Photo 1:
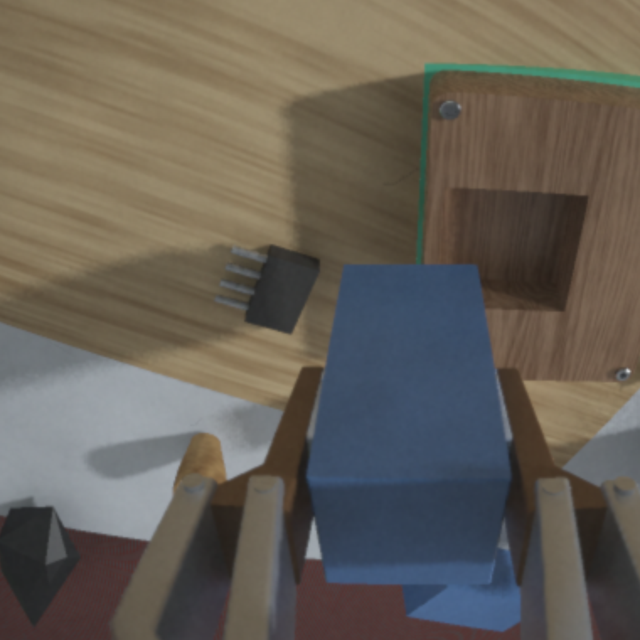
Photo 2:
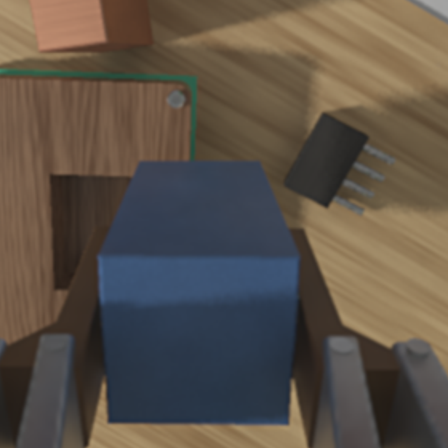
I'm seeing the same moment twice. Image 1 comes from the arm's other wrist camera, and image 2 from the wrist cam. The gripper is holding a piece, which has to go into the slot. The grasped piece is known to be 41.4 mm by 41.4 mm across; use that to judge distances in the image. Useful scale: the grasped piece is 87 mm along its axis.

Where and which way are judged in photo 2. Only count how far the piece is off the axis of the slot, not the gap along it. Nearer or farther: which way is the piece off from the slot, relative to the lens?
Nearer
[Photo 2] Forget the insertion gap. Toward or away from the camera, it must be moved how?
Away from the camera
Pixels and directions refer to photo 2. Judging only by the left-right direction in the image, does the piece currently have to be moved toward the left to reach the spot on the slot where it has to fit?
Yes
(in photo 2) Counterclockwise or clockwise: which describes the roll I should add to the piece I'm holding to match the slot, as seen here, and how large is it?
Clockwise, 2°.
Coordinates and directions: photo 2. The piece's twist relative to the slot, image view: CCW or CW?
CCW
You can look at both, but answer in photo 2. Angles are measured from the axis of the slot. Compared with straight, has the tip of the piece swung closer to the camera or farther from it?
closer
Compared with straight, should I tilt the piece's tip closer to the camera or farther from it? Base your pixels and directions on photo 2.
Farther from the camera.
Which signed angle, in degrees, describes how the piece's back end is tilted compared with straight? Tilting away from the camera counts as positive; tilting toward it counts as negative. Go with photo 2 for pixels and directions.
+3°
